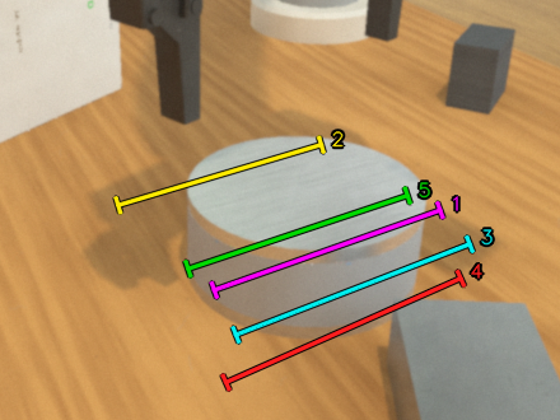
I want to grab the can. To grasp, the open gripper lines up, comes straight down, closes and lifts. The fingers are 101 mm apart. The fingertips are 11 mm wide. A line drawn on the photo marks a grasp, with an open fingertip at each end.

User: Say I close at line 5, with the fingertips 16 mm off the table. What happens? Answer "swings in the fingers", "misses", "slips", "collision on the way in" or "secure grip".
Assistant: secure grip
